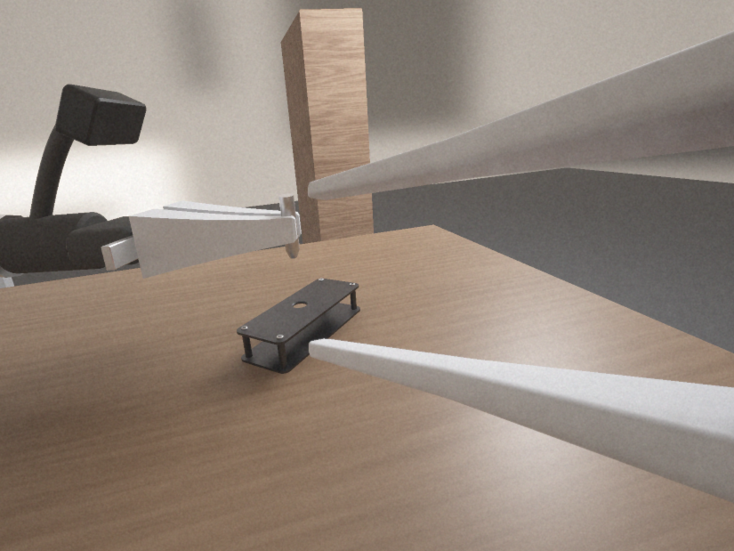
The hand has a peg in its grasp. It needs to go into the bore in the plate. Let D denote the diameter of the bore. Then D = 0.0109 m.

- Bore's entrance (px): [299, 304]
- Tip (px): [293, 257]
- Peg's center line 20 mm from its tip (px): [290, 231]
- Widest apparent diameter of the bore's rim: 14 px
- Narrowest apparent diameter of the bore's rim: 6 px
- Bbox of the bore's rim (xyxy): [292, 301, 306, 307]
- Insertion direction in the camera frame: [0.08, 0.95, 0.32]
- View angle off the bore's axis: 66 deg
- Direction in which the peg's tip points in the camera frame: [0.07, 0.92, 0.38]
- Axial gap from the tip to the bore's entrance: 39.7 mm
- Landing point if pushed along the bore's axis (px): [299, 306]
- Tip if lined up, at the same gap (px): [293, 255]
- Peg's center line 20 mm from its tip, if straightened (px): [290, 231]
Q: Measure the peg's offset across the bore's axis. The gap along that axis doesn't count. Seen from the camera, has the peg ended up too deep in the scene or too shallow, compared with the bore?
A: Too shallow
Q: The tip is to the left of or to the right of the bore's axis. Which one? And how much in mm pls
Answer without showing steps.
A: 0.5 mm left
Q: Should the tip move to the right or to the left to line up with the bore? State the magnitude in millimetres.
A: 0.5 mm right
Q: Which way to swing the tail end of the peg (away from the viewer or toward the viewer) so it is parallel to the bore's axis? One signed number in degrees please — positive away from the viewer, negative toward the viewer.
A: 4
